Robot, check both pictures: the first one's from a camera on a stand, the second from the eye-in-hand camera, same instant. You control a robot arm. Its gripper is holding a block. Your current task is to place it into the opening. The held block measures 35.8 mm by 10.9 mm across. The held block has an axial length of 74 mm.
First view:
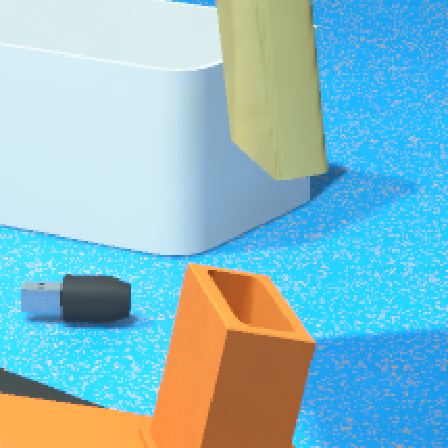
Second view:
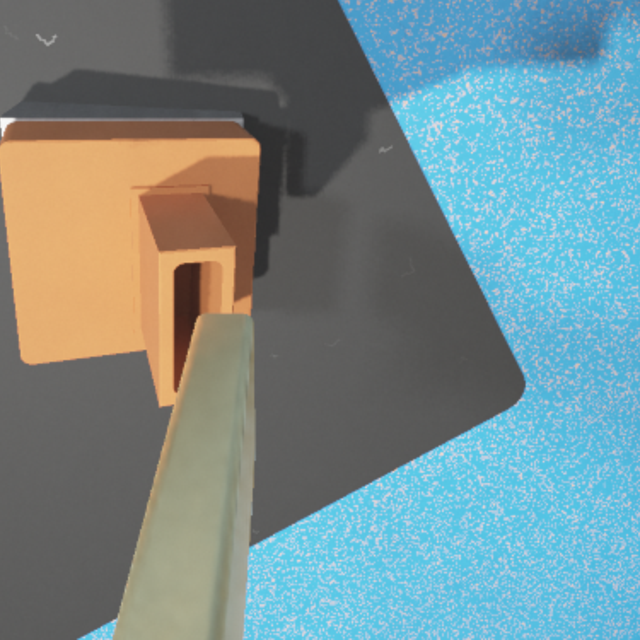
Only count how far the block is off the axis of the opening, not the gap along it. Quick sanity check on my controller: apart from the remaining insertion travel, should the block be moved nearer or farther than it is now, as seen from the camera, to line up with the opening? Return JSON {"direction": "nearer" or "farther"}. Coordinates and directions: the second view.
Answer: {"direction": "farther"}
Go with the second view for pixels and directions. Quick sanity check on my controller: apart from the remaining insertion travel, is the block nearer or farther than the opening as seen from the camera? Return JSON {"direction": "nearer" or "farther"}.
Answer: {"direction": "nearer"}
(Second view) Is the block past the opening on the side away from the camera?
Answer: No
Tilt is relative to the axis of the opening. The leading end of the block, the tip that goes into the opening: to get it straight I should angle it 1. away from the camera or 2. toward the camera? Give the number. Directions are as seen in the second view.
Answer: 2
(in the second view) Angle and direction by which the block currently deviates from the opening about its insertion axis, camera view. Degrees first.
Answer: 3.4° counterclockwise
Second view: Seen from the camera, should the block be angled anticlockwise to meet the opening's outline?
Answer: No
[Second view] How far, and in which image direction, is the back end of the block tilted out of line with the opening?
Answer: 18.1° to the left
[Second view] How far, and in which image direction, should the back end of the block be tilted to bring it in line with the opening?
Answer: 18.1° to the right
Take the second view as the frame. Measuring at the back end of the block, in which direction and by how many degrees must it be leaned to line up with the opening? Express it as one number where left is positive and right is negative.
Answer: -18.1°
